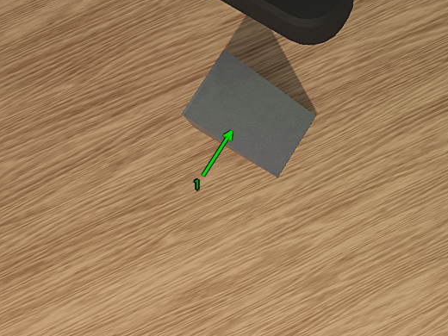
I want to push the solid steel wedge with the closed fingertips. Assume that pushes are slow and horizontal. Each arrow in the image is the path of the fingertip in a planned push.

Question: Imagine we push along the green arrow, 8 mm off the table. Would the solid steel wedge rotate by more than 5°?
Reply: No
